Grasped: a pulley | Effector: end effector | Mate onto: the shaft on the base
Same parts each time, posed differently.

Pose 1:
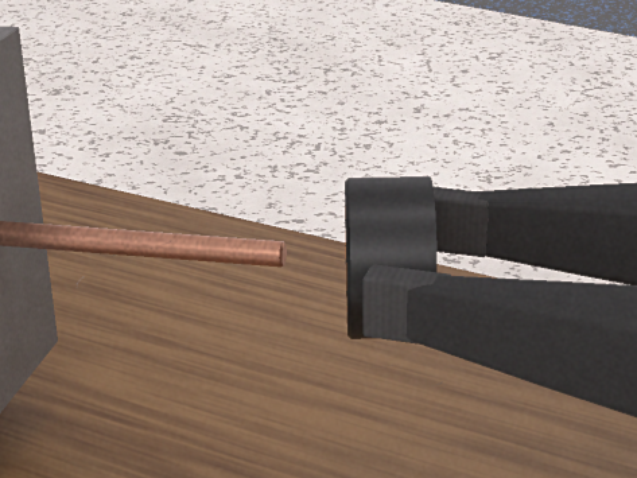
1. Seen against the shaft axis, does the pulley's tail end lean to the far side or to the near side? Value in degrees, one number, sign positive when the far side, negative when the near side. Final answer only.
10
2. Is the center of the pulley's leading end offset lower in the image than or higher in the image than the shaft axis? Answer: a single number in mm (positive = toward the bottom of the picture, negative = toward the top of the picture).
0
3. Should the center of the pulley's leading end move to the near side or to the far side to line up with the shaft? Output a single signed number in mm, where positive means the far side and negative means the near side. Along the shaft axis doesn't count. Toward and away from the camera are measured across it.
0
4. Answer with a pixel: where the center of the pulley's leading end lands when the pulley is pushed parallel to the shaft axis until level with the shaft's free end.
(284, 254)

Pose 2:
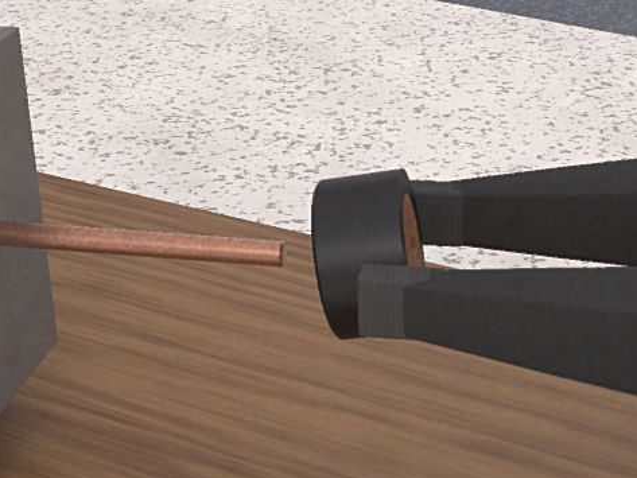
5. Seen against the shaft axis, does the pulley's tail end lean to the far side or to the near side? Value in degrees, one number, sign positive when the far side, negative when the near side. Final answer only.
-1
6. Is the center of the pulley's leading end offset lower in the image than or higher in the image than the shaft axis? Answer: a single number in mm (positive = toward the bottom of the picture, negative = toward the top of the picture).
1
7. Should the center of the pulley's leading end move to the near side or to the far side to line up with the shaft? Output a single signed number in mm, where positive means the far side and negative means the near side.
1
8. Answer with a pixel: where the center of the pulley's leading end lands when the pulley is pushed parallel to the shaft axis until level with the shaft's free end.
(282, 256)

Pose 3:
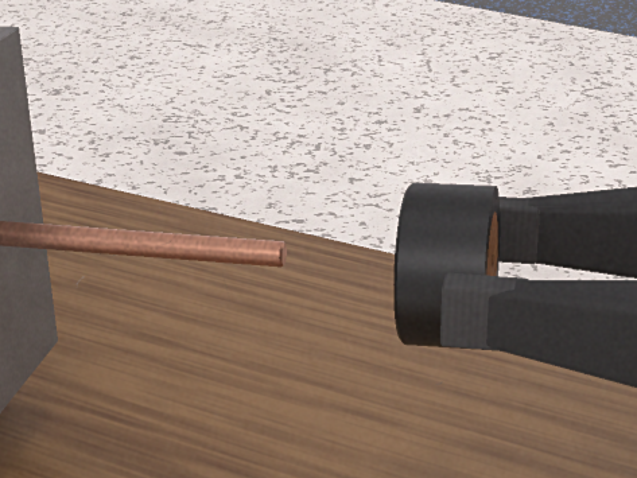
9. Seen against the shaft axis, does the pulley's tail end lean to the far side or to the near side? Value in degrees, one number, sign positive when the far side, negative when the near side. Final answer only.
-2
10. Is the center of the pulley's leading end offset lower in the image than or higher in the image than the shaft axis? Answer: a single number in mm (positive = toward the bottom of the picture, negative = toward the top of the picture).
0
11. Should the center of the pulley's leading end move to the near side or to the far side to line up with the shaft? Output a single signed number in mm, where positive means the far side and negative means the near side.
0
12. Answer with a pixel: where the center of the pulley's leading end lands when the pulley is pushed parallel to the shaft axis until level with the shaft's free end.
(284, 254)

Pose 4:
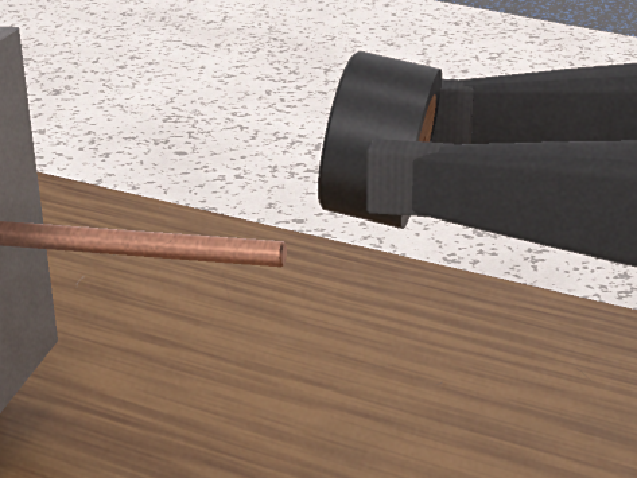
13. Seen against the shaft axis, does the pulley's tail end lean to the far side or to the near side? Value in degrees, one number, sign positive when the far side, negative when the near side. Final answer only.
1
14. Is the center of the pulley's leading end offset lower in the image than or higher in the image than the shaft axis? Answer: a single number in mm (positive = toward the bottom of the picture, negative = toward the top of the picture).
-27
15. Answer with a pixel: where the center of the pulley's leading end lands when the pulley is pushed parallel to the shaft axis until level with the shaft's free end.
(292, 127)

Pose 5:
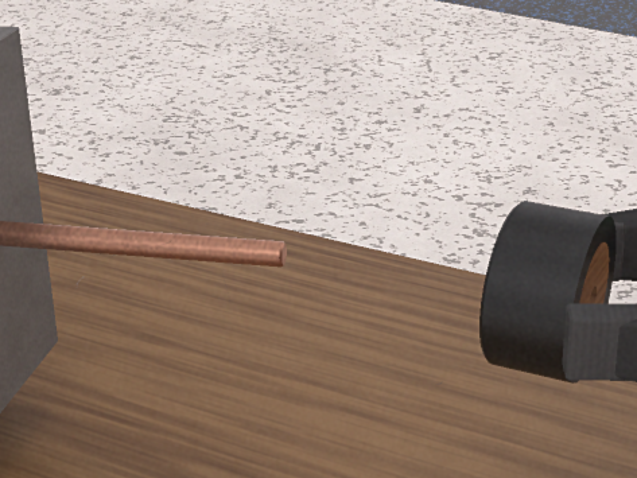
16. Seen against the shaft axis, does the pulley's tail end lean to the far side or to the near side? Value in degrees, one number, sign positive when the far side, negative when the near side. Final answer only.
-13
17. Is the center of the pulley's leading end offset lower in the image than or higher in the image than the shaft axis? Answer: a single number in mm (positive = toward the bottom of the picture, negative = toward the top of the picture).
2
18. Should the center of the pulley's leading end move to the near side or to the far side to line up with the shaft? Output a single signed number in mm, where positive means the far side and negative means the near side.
5
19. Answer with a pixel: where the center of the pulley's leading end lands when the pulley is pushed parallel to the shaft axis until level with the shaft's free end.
(278, 265)

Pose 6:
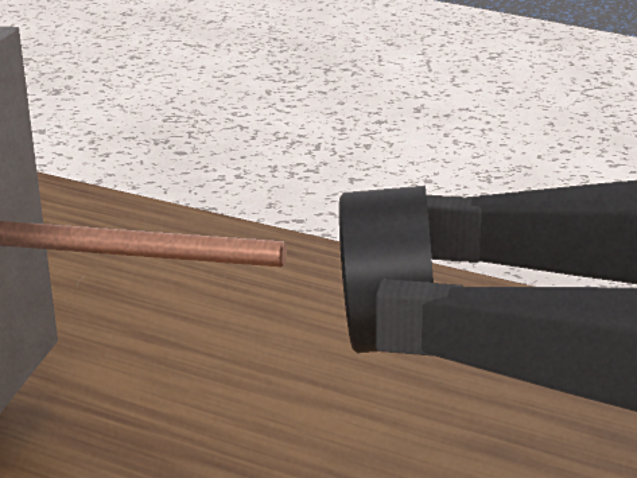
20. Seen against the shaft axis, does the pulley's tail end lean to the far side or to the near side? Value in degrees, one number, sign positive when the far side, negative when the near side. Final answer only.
6
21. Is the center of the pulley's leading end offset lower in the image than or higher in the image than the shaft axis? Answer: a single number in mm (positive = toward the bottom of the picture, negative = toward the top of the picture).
3
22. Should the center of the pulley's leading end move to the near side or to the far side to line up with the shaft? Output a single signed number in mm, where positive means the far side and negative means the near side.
0
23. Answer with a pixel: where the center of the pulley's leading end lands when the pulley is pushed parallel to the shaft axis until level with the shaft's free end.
(282, 268)

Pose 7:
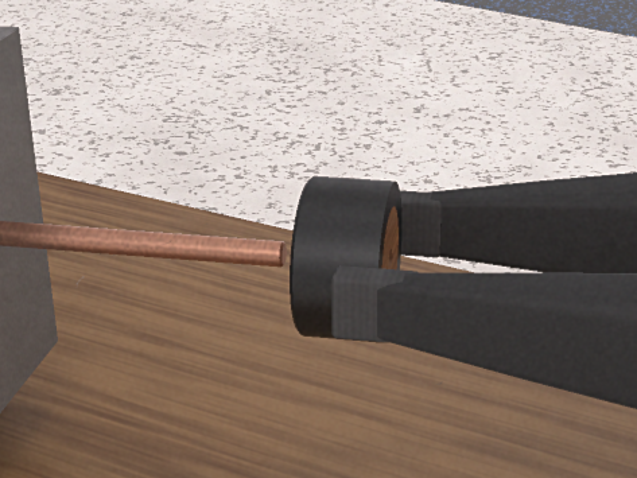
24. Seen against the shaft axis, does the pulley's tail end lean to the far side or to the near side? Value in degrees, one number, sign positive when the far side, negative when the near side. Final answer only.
0
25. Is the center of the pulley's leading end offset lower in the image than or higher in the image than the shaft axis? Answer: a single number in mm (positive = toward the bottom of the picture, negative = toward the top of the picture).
0
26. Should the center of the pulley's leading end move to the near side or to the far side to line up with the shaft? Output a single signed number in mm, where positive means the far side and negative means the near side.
0
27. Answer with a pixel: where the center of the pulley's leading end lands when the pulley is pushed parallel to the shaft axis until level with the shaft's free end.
(284, 254)
